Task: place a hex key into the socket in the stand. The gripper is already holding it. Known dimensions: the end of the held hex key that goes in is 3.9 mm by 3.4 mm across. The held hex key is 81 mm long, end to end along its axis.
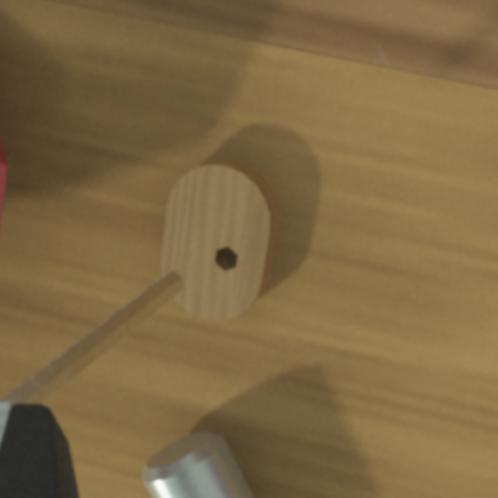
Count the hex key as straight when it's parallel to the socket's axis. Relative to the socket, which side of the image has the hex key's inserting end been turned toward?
Right
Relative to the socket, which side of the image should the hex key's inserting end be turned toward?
Left
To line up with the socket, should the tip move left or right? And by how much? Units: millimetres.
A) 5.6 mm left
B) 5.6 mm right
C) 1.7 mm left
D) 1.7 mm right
D
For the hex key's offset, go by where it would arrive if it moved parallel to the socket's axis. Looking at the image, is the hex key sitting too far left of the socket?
Yes
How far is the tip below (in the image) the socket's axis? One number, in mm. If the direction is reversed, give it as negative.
-1.7
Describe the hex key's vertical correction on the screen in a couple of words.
Move it down
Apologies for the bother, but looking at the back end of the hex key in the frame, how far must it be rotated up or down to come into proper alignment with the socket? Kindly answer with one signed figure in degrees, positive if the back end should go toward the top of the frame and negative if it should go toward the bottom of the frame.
+11°
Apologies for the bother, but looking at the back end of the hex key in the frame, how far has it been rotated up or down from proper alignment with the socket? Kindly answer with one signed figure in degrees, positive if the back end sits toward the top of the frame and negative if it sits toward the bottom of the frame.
-11°
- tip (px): [175, 280]
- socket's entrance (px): [226, 258]
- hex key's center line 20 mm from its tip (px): [102, 337]
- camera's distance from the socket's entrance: 16.7 cm
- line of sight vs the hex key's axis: 43°
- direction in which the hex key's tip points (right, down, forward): [0.42, -0.54, 0.73]
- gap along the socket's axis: 22.4 mm
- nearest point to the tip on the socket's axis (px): [185, 291]
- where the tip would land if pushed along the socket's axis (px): [217, 249]
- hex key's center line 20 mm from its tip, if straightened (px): [126, 316]
